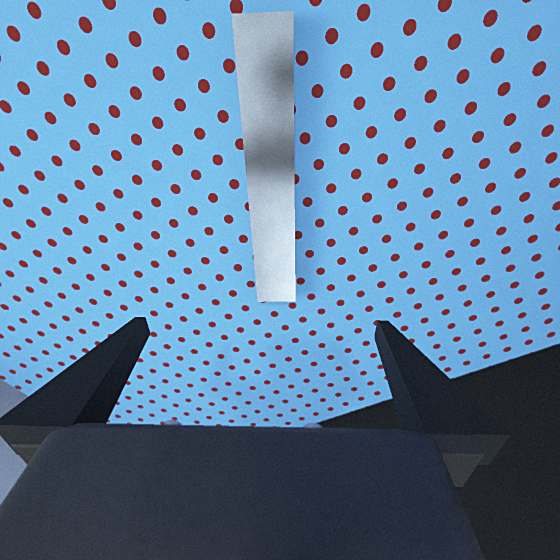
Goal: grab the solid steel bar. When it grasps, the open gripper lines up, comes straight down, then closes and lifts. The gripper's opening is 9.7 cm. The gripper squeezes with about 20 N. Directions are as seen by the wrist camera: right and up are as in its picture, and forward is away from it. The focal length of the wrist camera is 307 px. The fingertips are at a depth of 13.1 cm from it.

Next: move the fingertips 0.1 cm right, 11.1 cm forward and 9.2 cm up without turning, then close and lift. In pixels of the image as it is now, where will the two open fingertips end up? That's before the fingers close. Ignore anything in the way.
(209, 187) and (333, 188)

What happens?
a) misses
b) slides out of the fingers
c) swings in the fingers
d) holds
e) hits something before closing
d

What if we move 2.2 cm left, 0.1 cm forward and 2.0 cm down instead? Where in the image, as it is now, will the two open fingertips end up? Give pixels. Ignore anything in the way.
(97, 370) and (322, 373)

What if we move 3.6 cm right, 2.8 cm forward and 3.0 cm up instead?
(239, 259) and (428, 261)
